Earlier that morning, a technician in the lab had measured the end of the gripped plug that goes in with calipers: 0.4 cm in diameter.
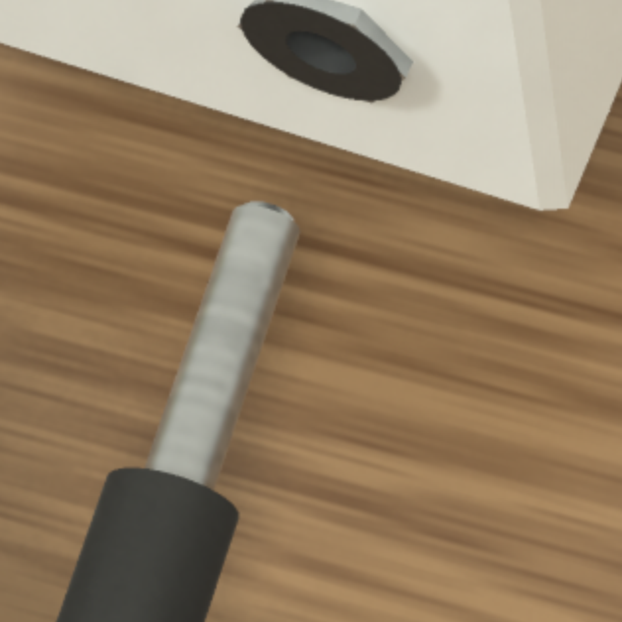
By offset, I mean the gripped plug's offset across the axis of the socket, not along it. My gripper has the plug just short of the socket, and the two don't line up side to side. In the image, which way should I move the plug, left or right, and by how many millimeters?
Left, 1.2 mm

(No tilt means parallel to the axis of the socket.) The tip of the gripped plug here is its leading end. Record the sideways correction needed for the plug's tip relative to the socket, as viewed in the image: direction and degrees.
Right, 5°
